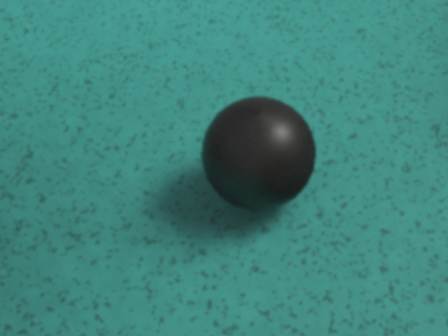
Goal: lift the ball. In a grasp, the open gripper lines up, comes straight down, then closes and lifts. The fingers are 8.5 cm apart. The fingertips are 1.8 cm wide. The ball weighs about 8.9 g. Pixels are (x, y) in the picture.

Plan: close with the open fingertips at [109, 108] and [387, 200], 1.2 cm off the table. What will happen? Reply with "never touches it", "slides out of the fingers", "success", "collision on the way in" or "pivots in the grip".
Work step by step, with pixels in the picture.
Way in: clear.
The fingers overlap it by 1.8 cm from their tips.
Width at the pads: 2.9 cm
Once gripped, the pads press on it head-on.
Weight: about 8.9 g
Center of mass: [258, 153], 0.1 cm horizontally from the middle of where it's gripped
The pads can hold that.
Answer: success
